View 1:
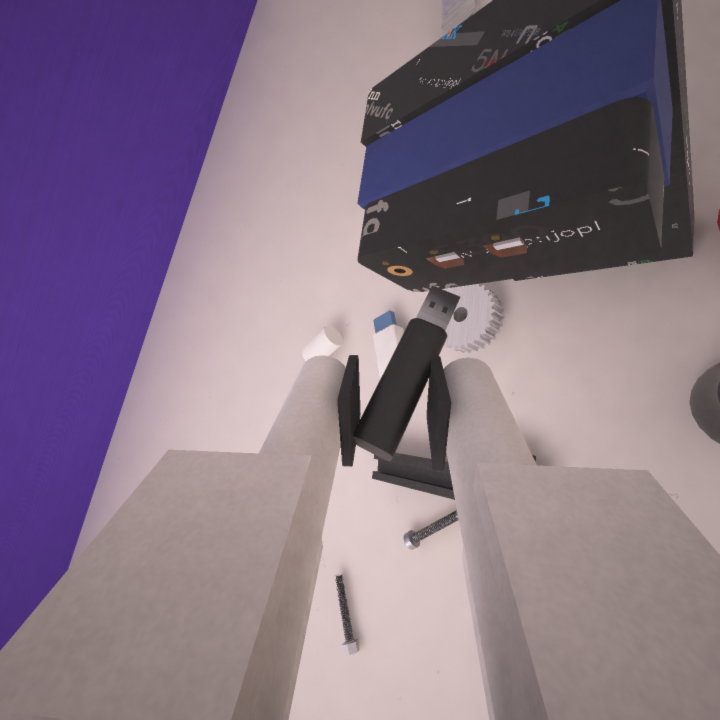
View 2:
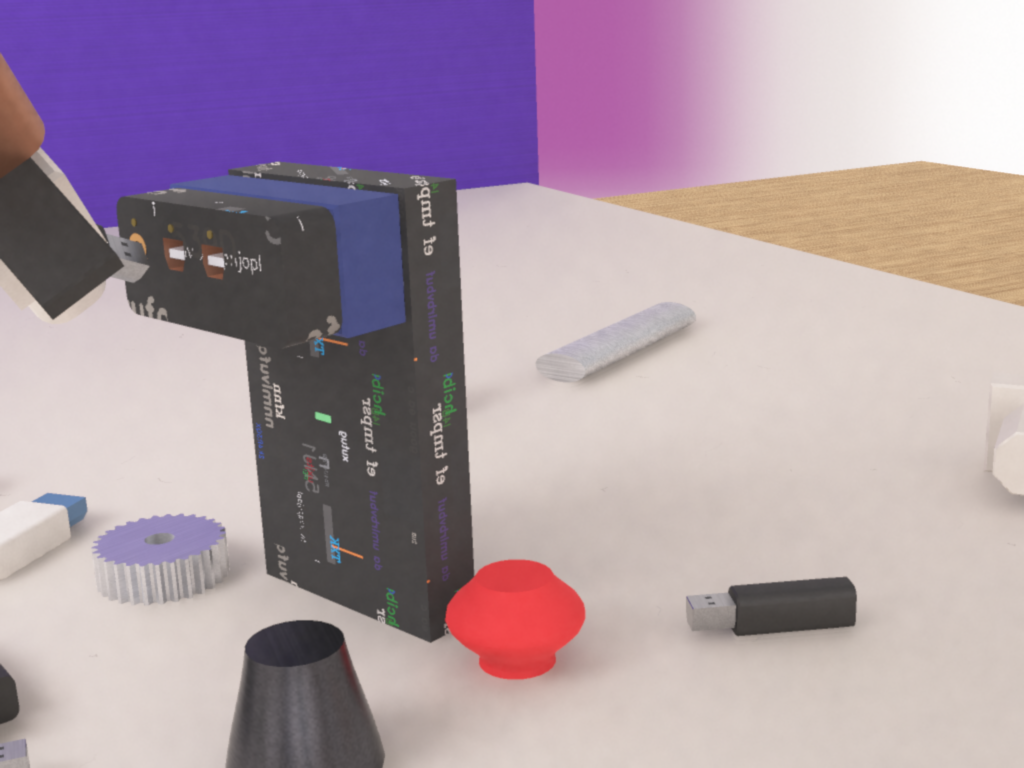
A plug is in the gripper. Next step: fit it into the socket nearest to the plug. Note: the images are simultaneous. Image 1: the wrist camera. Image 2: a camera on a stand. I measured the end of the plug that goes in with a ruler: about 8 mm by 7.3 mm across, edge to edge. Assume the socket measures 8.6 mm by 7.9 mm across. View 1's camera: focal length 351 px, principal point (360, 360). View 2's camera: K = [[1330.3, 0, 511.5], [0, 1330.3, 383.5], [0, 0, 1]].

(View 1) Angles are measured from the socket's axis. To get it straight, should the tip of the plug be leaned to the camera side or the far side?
Lean it 18° to the camera side.

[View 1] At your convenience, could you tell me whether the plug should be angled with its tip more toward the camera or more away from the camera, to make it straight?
Toward
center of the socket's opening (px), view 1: (447, 261)
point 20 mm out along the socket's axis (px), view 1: (438, 332)
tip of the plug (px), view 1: (443, 297)
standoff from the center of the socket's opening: 10.2 mm

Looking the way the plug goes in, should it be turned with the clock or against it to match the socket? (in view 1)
Against it
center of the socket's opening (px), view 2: (174, 254)
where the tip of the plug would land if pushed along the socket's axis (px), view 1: (448, 262)
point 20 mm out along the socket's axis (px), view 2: (104, 268)
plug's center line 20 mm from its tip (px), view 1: (414, 358)
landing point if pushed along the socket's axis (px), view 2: (174, 257)

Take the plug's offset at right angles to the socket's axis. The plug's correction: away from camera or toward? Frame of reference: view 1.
Toward the camera.

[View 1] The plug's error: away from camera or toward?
Away from the camera.

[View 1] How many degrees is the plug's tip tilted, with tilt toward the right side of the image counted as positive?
15°

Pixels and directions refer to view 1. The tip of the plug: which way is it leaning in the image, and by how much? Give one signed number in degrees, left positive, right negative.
-15°
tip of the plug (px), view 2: (139, 264)
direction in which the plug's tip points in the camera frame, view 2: [0.67, 0.16, 0.72]
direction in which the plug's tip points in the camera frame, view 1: [0.45, -0.83, 0.34]
